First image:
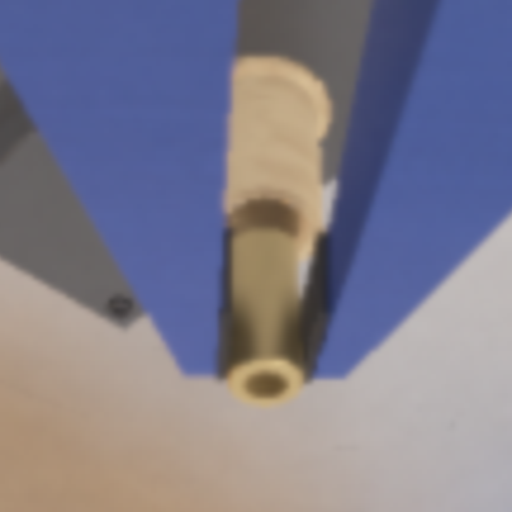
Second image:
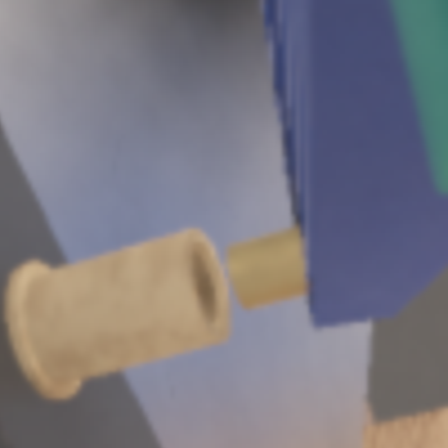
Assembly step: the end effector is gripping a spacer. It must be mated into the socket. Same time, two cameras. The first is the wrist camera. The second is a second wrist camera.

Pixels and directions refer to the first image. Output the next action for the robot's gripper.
It's lined up and straight, so guide it straight in.
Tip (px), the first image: [263, 253]
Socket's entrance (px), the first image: [263, 231]
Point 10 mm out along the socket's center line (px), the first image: [264, 284]
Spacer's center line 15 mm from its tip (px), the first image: [264, 337]
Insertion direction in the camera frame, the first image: [0.00, -0.84, 0.54]
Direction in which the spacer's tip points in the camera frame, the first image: [0.00, -0.84, 0.54]
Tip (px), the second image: [238, 277]
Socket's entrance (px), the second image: [209, 285]
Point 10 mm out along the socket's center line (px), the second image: [276, 266]
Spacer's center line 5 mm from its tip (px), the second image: [272, 268]
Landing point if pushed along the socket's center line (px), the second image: [209, 285]
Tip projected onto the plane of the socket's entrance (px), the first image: [263, 230]
